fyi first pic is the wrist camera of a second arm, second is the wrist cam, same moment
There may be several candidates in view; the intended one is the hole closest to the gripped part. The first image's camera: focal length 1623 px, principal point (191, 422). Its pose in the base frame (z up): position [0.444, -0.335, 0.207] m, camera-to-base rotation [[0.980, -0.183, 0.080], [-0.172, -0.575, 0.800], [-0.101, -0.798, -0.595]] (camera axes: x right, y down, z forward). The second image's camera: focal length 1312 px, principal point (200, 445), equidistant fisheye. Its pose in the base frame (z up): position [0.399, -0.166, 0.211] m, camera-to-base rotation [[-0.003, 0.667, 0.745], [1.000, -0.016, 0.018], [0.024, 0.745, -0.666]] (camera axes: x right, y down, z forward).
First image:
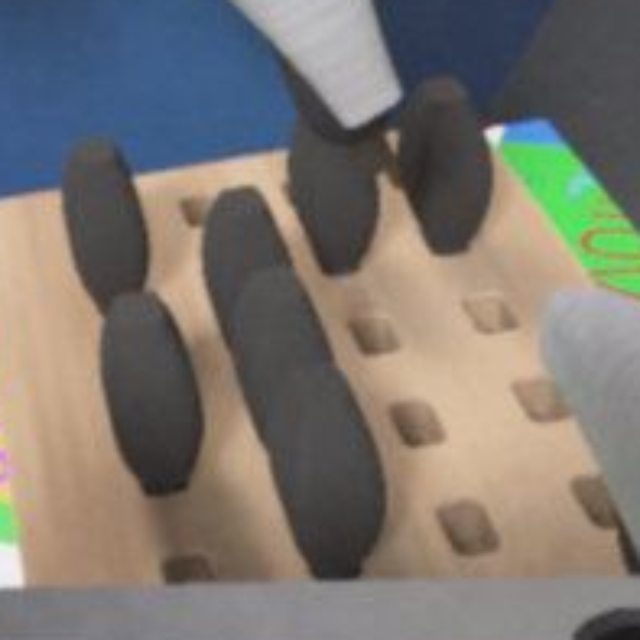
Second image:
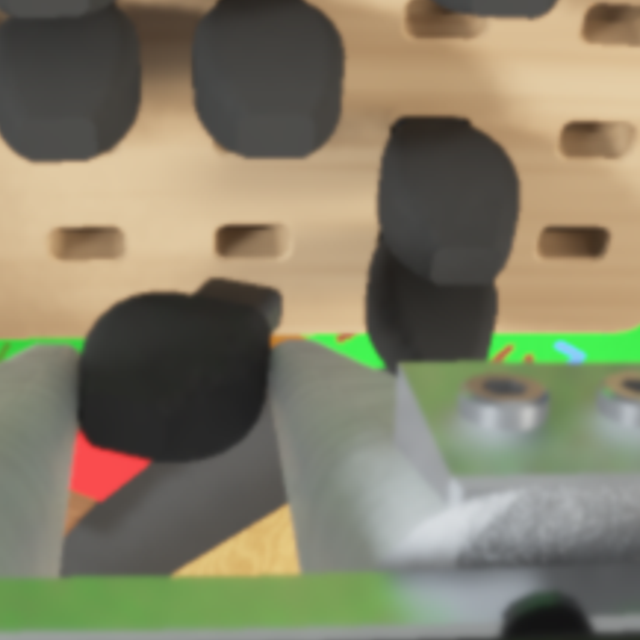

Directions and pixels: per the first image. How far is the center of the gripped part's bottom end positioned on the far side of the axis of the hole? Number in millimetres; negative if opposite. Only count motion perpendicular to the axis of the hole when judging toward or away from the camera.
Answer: -3

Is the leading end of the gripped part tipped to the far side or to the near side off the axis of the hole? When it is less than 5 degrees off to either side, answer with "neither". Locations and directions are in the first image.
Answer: far side

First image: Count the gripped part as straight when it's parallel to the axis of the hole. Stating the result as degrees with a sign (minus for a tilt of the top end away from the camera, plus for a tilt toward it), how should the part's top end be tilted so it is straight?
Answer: -27°

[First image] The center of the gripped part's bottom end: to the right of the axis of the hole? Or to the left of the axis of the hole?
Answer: right

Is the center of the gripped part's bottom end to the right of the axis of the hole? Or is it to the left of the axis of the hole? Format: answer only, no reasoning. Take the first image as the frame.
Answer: right

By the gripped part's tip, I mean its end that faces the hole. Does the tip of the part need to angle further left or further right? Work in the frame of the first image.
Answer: Further left

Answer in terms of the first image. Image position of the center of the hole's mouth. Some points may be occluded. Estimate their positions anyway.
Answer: (374, 333)

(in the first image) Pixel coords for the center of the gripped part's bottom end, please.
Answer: (371, 149)

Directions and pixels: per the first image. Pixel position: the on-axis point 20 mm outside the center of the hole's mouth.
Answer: (368, 204)

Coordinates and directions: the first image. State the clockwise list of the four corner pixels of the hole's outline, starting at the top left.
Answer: (345, 319), (384, 312), (403, 348), (363, 356)

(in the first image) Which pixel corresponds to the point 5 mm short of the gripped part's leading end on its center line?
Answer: (360, 126)

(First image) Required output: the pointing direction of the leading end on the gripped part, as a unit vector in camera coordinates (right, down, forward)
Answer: [0.36, 0.42, 0.84]

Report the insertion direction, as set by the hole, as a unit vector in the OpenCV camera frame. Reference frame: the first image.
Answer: [0.10, 0.80, 0.59]

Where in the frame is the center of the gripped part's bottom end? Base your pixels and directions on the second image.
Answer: (243, 302)

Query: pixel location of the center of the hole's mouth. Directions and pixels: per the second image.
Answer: (256, 136)

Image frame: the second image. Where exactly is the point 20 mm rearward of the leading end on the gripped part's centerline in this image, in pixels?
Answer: (171, 377)

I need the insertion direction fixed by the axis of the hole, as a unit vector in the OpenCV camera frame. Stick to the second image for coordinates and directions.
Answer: [-0.02, -0.75, 0.67]

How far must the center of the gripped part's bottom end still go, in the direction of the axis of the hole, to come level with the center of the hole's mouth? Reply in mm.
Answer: 29 mm

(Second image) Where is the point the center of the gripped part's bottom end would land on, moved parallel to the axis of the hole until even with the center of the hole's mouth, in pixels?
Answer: (231, 136)

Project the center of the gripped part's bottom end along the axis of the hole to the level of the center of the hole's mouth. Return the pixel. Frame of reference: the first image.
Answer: (379, 345)

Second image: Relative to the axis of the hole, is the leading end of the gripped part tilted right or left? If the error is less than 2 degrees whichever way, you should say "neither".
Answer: right

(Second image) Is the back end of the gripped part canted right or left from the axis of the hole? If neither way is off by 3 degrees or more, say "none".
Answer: left
